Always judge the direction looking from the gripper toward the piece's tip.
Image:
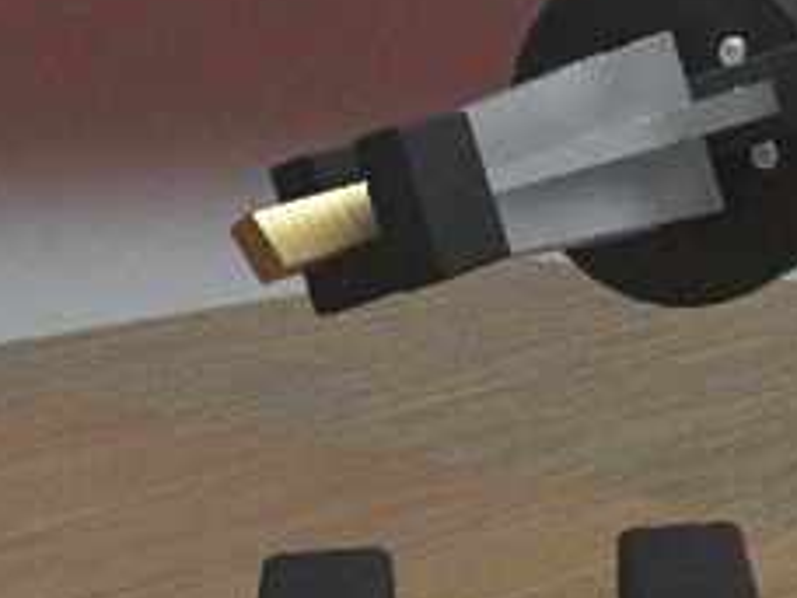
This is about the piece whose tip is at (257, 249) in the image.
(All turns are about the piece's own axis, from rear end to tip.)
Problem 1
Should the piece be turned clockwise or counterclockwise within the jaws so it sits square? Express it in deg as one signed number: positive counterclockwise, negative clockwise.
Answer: 17
